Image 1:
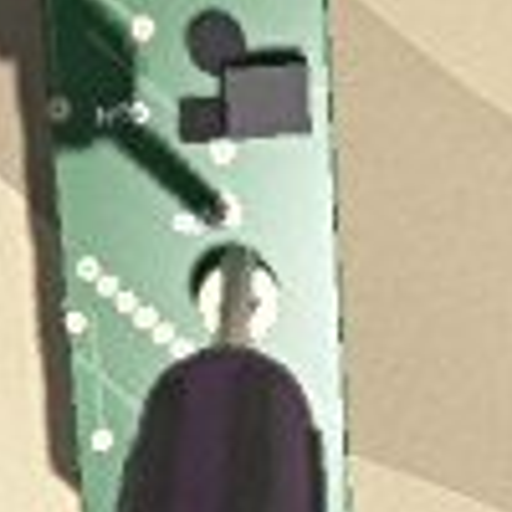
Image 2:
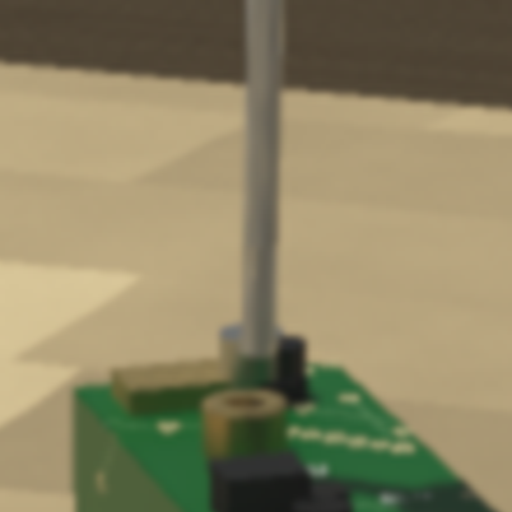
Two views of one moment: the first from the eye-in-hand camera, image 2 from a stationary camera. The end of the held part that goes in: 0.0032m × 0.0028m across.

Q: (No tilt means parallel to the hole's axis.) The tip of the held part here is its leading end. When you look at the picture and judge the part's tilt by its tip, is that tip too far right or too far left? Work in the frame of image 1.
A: The tip is too far right.
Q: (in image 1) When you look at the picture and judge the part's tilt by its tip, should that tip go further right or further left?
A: The tip should go further left.
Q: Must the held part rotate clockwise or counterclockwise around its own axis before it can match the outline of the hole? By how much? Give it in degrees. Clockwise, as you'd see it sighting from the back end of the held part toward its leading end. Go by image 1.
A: Unclear from this view: somewhere between 11° clockwise and 24° counterclockwise. A closer look or another angle would help.
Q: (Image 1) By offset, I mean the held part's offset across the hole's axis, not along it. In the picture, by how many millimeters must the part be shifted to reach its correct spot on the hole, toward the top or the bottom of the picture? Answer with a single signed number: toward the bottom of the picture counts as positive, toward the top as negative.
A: +5 mm
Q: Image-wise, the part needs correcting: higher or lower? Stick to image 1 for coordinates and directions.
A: Lower
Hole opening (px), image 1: (239, 303)
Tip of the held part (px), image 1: (238, 260)
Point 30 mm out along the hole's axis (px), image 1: (248, 382)
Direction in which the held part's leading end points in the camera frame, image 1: [0.05, -0.39, 0.92]
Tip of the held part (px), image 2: (258, 354)
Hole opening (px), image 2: (244, 400)
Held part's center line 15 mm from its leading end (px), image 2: (261, 187)
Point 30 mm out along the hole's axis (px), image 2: (239, 72)
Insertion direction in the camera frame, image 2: [0.01, 0.98, 0.21]
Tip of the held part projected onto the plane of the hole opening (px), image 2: (258, 416)
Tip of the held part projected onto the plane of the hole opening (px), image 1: (237, 248)
